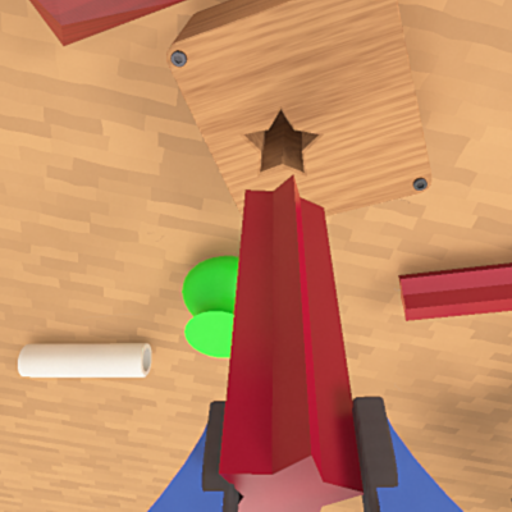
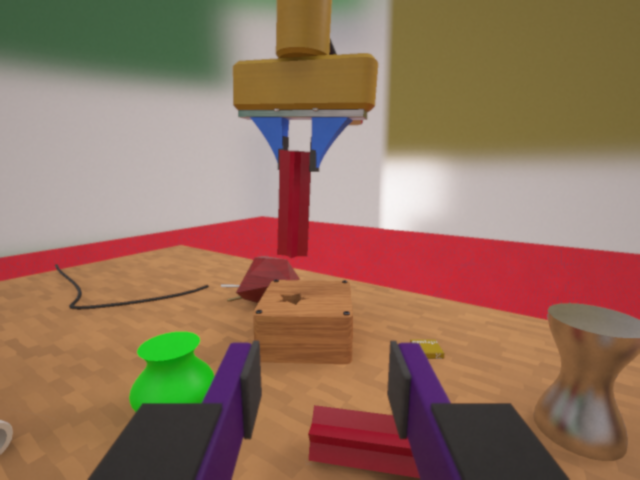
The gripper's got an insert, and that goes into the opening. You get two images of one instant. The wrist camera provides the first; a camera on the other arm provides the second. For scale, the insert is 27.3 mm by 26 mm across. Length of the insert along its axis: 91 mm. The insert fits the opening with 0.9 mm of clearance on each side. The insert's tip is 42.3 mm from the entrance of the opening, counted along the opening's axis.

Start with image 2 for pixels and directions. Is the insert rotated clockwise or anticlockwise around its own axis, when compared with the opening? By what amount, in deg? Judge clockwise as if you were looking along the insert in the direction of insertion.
Clockwise, 17°

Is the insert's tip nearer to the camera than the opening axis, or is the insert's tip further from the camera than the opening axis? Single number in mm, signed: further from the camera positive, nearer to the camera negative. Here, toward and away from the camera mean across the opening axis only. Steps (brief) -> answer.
Image 2: leading end at (292, 254), opening at (292, 297)
Image 1: leading end at (281, 209), opening at (281, 146)
Let g be the gap along the axis, d the offset away from image 2's camera, and s the offset to the right in image 2
s ≈ 1.3 mm
In image 2 it looks 38.9 mm out along the axis: 0.93 g + 0.36 d = 38.9
In image 1 it looks 20.9 mm out along the axis: 0.48 g - 0.75 d - 0.46 s = 20.9
Solving: g = 42.4 mm, d = -1.5 mm
=> -1.5

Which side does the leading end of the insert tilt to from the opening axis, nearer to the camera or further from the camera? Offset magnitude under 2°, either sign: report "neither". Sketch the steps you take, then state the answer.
If it were straight, the insert would be seen about 76° from end-on
It's seen about 75° from end-on
Its back end leans 76 - 75 = 1° nearer to the camera, so its leading end points further from the camera
=> neither
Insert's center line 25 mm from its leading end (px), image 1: (282, 257)
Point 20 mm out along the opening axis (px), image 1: (279, 172)
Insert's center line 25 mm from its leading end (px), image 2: (293, 227)
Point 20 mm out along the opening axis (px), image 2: (291, 277)
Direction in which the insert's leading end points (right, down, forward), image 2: [-0.05, 0.98, 0.21]
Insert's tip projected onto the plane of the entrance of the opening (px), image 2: (293, 298)
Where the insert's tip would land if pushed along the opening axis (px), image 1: (285, 148)

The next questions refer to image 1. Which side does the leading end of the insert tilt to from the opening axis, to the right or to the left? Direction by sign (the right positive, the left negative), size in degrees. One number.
-3
